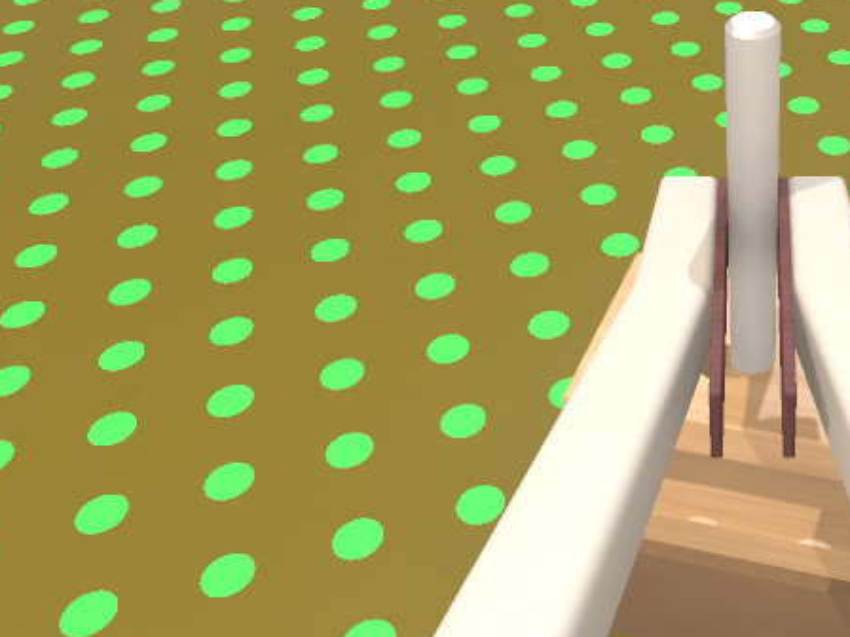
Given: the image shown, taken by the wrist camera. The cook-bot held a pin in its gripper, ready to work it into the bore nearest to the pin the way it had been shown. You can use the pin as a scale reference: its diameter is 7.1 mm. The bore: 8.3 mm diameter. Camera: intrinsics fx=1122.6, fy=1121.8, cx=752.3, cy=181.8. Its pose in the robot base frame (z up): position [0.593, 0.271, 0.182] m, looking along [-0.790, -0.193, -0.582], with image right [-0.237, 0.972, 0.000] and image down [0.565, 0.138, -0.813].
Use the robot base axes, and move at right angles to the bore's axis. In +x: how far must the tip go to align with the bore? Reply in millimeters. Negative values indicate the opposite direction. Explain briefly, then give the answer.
Move right ≈ -4.6 mm, along [-0.25, 0.97, 0.00]
Move away from the camera ≈ 0.0 mm, along [-0.97, -0.25, 0.00]
x: -4.6 × -0.25 + 0.0 × -0.97 = 1.2 mm
=> 1.2
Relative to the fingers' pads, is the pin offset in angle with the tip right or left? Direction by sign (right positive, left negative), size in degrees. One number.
0
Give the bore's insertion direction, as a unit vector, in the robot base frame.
[0.00, 0.00, -1.00]
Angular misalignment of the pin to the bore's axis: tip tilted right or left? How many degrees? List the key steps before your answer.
Tip at [752, 361]
50 mm back along its center line: [752, 87]
If it were straight, that would be at [752, 87]
The difference has a component of 0.0 px left
At about 7.62 px/mm, that's 0.0 / 7.62 = 0.0 mm
Its upper end leans asin(0.0 / 50) = 0° that way
=> 0°
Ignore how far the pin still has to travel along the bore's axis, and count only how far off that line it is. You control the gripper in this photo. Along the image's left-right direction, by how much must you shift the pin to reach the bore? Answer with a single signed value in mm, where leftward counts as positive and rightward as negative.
+4.6 mm
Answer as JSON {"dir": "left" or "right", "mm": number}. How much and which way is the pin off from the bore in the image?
{"dir": "right", "mm": 4.6}
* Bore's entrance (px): [723, 362]
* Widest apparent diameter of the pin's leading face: 35 px
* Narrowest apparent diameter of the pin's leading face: 25 px
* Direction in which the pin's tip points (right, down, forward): [0.00, 0.81, 0.58]
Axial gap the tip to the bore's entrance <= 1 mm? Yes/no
Yes
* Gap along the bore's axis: 0.2 mm
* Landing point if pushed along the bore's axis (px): [752, 362]
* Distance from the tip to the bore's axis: 4.6 mm
